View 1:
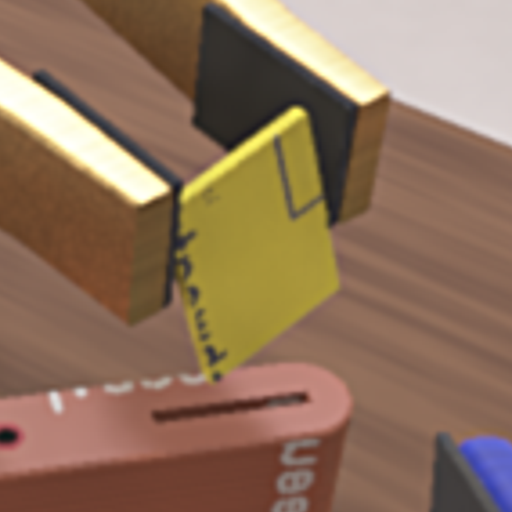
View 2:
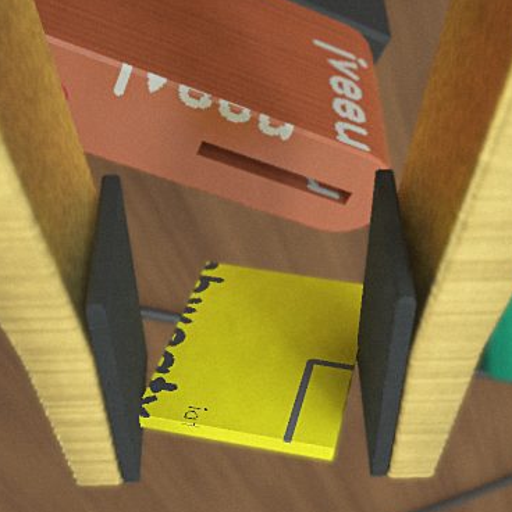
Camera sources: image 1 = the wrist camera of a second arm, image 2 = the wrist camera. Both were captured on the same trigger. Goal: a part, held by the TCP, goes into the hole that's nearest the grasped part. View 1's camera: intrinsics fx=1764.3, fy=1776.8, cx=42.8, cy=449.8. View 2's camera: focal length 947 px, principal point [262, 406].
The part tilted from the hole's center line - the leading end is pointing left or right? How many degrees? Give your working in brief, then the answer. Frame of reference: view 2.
Leading end at [289, 279]
30 mm back along its center line: [236, 426]
If it were straight, that would be at [299, 451]
The difference has a component of 61.2 px left
At about 8.27 px/mm, that's 61.2 / 8.27 = 7.4 mm
Its tail end leans asin(7.4 / 30) = 14° that way, so its leading end points right
Answer: right, 14 degrees
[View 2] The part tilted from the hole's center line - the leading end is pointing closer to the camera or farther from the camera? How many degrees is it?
farther, 9 degrees
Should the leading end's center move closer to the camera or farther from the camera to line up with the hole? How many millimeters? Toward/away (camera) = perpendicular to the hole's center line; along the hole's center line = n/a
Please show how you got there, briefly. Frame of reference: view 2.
View 2: leading end at [289, 279], hole at [276, 174]
View 1: leading end at [272, 333], hole at [231, 407]
Let g be the gap along the axis, d the offset away from view 2's camera, and s the offset to the right in view 2
s ≈ 1.0 mm
In view 2 it looks 14.6 mm out along the axis: 0.62 g + 0.78 d = 14.6
In view 1 it looks 11.0 mm out along the axis: 0.72 g - 0.45 d + 0.52 s = 11.0
Solving: g = 17.5 mm, d = 4.8 mm
Answer: closer, 4.8 mm
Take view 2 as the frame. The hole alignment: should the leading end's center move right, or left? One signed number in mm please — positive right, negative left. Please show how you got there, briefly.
Leading end at [289, 279], hole at [276, 174]
Gap along the axis ≈ 17.5 mm
Pushed straight in, it lands at [284, 198]
Its miss has a component of 6.9 px right
Scale that way ≈ 6.63 px/mm
Offset = 6.9 / 6.63 = 1.0 mm
Answer: -1.0
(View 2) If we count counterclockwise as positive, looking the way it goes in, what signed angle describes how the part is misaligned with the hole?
24°
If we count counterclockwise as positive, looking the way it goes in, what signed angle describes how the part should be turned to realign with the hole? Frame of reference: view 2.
-24°
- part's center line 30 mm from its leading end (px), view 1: [234, 171]
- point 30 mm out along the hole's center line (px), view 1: [253, 249]
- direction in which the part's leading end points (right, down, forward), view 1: [0.26, 0.64, 0.72]
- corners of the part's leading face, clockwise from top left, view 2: [207, 260], [373, 285], [372, 297], [207, 272]
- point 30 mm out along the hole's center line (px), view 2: [283, 321]
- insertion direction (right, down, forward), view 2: [-0.02, -0.79, 0.61]
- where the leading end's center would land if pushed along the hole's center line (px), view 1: [258, 421]
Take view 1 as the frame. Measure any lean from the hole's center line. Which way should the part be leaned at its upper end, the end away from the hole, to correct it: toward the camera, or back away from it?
Back away from it
